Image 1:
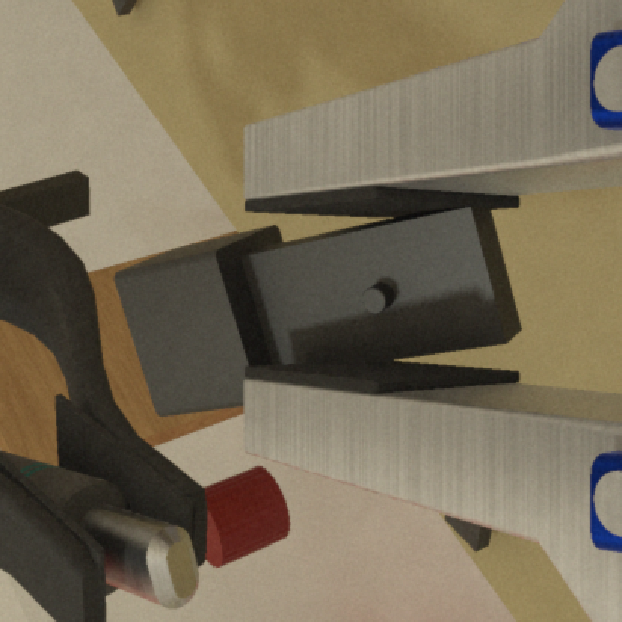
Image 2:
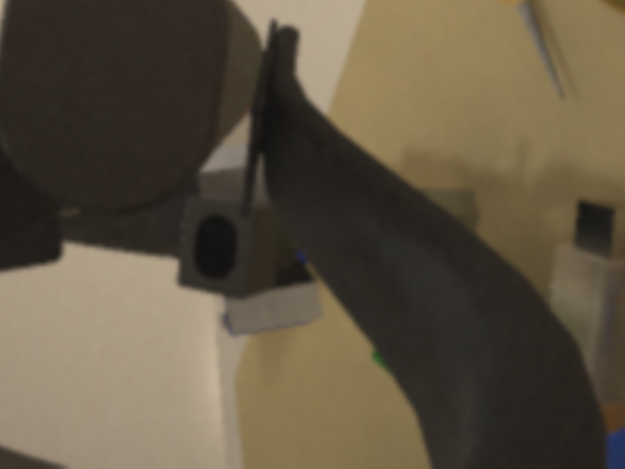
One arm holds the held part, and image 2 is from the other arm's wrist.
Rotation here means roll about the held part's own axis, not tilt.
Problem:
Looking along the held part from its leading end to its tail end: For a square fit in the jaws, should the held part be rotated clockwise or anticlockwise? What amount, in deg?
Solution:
16° anticlockwise
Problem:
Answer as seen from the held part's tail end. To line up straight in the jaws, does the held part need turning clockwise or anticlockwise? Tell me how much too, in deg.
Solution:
16° clockwise
